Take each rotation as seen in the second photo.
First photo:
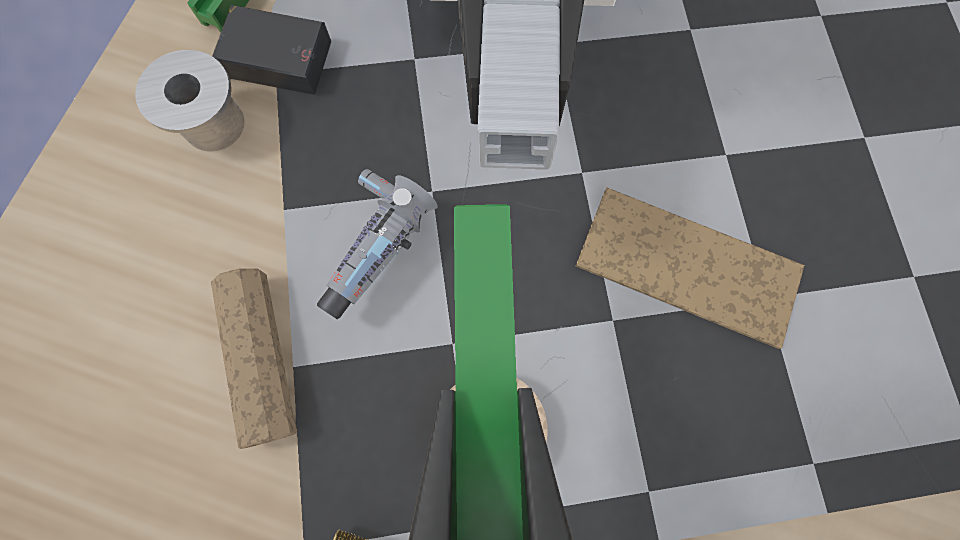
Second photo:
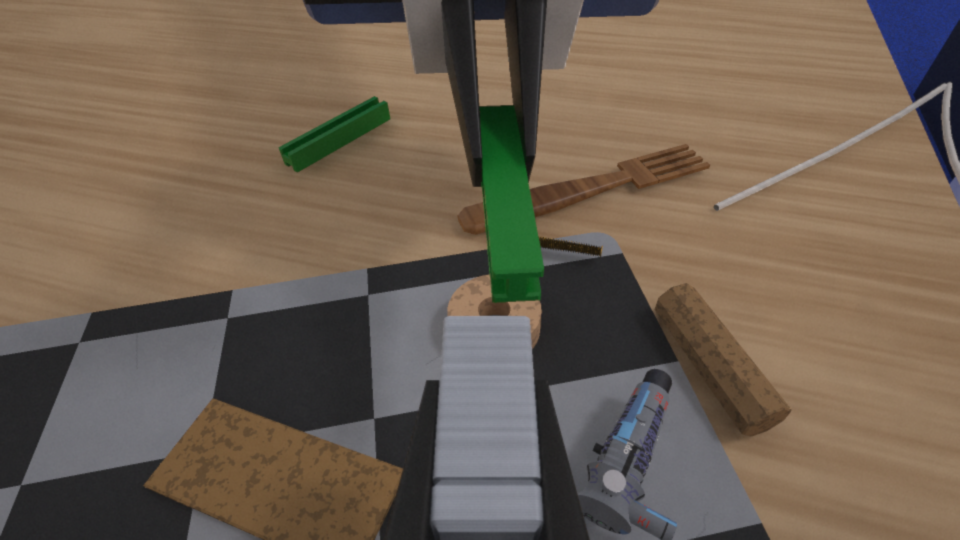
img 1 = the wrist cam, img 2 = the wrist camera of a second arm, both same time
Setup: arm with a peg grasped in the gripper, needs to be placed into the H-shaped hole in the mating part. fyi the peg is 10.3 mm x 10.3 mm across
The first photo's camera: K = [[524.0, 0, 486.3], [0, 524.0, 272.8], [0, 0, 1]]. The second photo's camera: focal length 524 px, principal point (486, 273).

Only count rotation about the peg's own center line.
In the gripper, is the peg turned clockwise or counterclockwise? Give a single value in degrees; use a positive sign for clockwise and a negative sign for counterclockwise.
0.0
